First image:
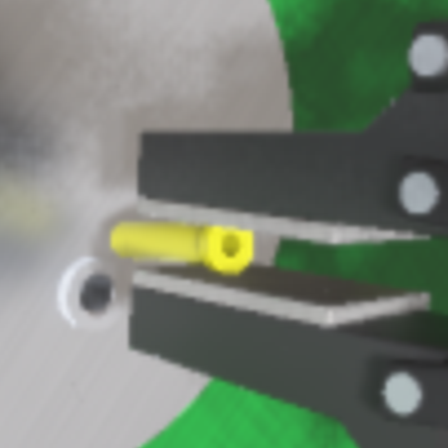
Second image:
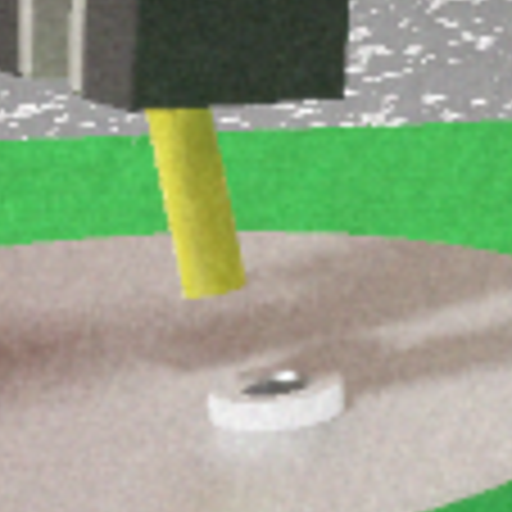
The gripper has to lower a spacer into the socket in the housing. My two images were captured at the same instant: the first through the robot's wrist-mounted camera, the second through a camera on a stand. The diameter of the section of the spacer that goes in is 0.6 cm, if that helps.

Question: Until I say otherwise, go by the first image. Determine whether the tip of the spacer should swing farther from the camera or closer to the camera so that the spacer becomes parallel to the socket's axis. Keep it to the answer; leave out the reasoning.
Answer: Closer
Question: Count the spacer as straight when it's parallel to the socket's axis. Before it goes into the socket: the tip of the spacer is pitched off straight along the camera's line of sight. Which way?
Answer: Away from the lens
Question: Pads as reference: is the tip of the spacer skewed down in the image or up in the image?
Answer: Down
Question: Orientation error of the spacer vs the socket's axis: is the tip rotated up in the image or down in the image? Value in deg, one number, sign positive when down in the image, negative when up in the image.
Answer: 4
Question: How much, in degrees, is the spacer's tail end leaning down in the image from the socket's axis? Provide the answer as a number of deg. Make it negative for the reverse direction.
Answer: -4
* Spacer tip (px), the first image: [126, 239]
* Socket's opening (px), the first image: [97, 295]
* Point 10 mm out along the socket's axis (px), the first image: [130, 305]
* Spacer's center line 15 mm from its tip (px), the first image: [176, 242]
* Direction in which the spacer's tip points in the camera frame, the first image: [-0.59, 0.02, 0.81]
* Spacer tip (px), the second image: [215, 289]
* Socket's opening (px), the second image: [274, 384]
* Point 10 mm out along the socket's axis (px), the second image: [264, 280]
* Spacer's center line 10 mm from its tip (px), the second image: [194, 186]
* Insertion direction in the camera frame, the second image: [0.10, 0.96, 0.25]
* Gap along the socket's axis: 7.2 mm
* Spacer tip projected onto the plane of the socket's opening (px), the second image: [223, 362]
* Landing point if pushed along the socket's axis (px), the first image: [102, 234]
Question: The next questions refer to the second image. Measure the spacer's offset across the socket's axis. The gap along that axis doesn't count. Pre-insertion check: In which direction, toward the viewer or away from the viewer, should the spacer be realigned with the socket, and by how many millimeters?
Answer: Toward the viewer, 9.4 mm
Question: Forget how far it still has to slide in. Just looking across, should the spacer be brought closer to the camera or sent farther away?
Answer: closer
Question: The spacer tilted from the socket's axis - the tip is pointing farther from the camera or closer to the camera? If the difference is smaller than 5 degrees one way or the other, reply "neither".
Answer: neither
